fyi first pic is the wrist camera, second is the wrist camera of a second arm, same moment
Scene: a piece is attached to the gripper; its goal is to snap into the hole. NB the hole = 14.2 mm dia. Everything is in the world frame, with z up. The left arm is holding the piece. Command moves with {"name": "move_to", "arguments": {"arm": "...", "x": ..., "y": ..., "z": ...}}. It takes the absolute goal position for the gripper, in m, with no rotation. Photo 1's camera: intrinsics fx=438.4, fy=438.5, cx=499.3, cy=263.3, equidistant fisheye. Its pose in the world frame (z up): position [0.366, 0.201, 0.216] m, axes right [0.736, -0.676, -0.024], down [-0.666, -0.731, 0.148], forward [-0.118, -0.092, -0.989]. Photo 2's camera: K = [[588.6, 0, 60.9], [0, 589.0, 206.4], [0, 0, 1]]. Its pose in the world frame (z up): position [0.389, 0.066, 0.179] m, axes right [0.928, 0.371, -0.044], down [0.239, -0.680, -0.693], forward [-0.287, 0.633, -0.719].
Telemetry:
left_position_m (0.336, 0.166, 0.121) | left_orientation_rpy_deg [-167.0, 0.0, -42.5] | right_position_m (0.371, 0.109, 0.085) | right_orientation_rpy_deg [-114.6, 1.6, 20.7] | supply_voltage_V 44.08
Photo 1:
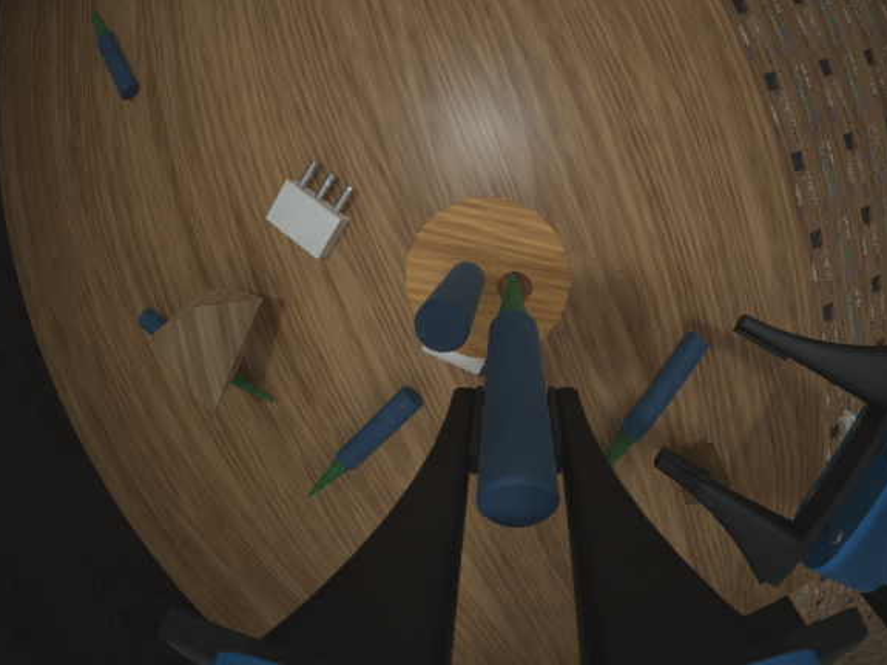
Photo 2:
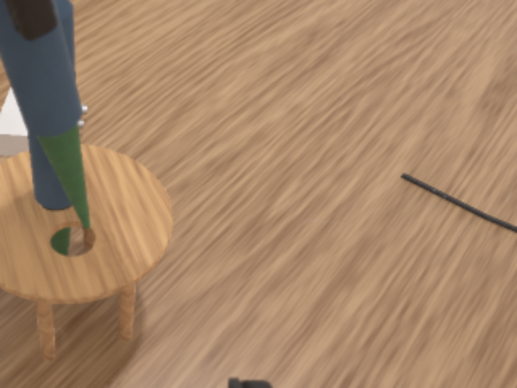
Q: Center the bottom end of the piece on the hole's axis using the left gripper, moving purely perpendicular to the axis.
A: {"name": "move_to", "arguments": {"arm": "left", "x": 0.333, "y": 0.161, "z": 0.121}}
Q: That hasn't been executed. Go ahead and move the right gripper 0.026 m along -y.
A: {"name": "move_to", "arguments": {"arm": "right", "x": 0.371, "y": 0.083, "z": 0.085}}
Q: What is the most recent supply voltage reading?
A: 44.08 V
